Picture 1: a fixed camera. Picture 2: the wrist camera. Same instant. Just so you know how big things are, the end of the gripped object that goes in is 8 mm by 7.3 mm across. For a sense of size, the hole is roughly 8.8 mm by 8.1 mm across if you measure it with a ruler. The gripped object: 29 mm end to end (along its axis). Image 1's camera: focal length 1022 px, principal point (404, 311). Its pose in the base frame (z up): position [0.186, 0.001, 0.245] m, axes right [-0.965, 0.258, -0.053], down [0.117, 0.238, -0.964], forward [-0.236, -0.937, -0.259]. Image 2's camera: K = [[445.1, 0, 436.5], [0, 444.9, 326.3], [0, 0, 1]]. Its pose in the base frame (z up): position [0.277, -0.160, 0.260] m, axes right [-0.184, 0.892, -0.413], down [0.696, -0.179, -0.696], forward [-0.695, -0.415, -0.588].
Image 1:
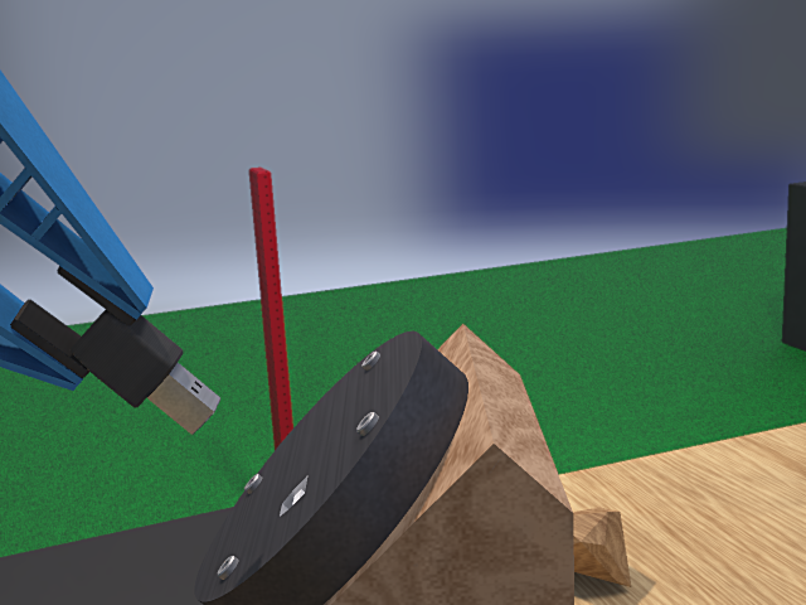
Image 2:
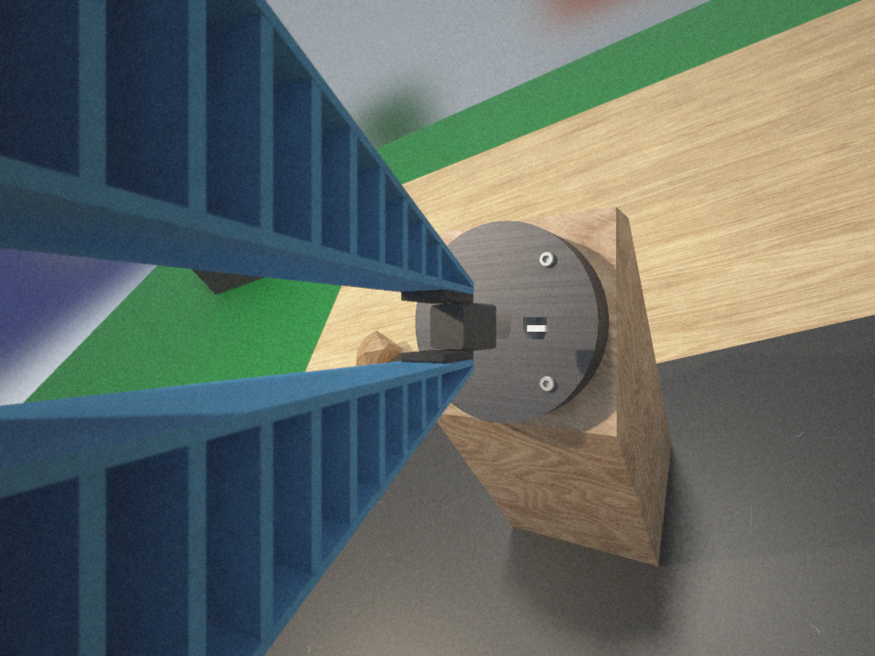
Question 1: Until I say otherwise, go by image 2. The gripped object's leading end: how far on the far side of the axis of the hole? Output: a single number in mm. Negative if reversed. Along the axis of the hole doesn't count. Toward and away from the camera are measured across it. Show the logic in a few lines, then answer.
Image 2: tip at (499, 326), hole at (535, 328)
Image 1: tip at (206, 417), hole at (293, 496)
Let g be the gap along the axis, d the offset away from image 2's camera, and s the offset downward in image 2
s ≈ -0.6 mm
In image 2 it looks 10.8 mm out along the axis: 0.38 g + 0.92 d = 10.8
In image 1 it looks 23.9 mm out along the axis: 0.98 g + 0.2 d + 0.08 s = 23.9
Solving: g = 24.1 mm, d = 1.8 mm
So: 1.8

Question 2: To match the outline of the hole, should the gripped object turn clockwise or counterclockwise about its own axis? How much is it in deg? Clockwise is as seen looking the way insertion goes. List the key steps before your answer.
Across its tip, its midline runs from (499, 314) to (499, 338)
Matched to the hole, that would run from (499, 314) to (499, 338)
So it's rolled about 0°
So: 0°

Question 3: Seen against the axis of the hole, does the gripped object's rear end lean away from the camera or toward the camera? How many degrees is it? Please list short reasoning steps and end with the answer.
If it were straight, the gripped object would be seen about 27° from end-on
It's seen about 27° from end-on
Its rear end leans 27 - 27 = 0°
So: 0°

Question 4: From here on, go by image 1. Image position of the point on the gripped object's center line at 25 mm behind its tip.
(110, 338)

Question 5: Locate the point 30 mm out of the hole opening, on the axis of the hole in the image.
(181, 404)

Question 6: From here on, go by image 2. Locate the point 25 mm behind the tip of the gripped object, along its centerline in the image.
(455, 326)

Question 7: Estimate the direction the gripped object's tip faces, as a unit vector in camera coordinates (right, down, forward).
[0.57, 0.00, 0.82]

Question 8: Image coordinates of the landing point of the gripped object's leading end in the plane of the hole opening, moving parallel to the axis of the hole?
(530, 326)

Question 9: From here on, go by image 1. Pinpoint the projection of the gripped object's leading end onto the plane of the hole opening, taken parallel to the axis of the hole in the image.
(296, 491)
